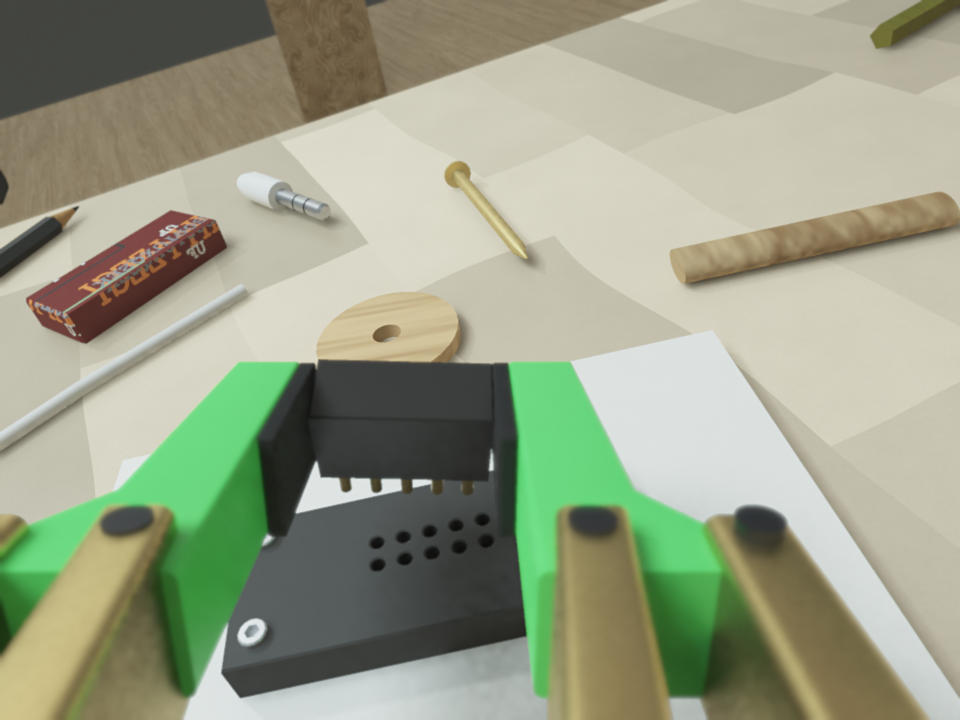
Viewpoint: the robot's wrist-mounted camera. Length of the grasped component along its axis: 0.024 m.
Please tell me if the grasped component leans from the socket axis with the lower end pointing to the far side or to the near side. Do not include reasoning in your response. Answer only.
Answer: far side

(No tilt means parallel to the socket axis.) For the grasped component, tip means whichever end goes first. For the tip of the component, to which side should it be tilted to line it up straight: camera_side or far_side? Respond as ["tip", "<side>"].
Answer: ["tip", "camera_side"]

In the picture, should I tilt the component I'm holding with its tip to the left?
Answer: No

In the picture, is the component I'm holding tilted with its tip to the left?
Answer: Yes

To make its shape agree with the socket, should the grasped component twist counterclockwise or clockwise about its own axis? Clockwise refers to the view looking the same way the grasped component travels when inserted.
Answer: counterclockwise

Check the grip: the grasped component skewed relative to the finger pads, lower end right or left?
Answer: left

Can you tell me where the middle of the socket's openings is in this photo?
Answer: [431, 541]

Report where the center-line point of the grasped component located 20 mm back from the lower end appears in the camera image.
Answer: [404, 404]

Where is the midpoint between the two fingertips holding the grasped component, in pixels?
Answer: [405, 404]

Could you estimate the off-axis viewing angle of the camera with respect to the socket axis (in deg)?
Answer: 39.4°

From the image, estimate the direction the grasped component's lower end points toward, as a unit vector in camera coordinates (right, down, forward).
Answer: [-0.04, 0.65, 0.76]

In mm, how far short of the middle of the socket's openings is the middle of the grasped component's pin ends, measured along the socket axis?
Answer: 18.0 mm

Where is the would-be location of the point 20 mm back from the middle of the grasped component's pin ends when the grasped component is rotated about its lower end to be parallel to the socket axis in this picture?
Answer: [378, 388]

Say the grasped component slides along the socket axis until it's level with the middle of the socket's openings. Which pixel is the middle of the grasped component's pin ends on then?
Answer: [429, 541]
